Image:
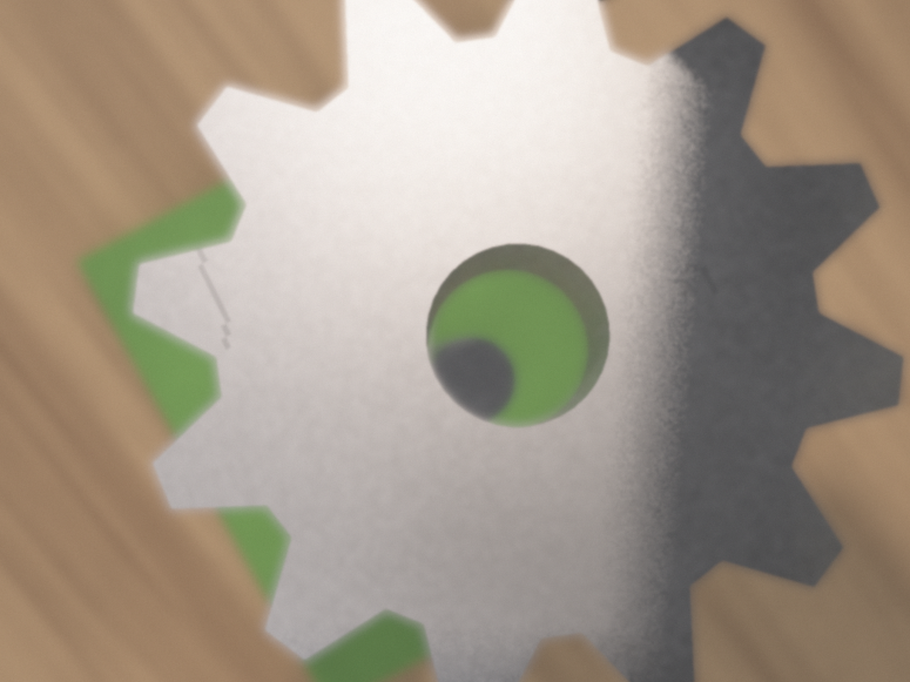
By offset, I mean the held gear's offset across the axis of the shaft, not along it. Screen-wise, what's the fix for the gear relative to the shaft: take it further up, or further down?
Take it further down on the screen.
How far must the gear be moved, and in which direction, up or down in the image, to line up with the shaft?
3 mm down
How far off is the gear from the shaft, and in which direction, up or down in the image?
3 mm up
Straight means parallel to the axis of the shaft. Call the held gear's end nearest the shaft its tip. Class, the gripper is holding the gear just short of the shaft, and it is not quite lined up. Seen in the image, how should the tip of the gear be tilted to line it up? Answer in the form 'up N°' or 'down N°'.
up 6°
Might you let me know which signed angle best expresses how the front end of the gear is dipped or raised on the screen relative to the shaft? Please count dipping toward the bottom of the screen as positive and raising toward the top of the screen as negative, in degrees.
+6°
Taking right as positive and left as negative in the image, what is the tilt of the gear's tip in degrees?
3°
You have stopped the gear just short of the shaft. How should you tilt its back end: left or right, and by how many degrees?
Right, 3°
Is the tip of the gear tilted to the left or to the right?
The tip is tilted to the right.
